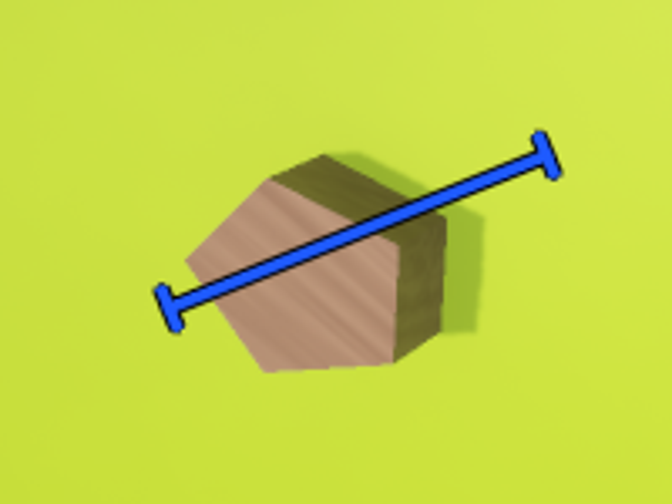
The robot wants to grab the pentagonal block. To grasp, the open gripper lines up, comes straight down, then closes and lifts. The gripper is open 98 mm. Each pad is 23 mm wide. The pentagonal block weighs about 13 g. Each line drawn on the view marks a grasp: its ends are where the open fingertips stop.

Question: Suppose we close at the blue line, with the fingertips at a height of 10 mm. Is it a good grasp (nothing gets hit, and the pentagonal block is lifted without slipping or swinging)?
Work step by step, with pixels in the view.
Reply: Open fingertips: [169, 308] and [546, 155]
Way in: clear.
The fingers overlap it by 3 mm from their tips.
Width at the pads: 44 mm
Once gripped, the pads press on it head-on.
Weight: about 13 g
Center of mass: [328, 270], 6 mm horizontally from the middle of where it's gripped
The pads can hold that.
Answer: Yes.
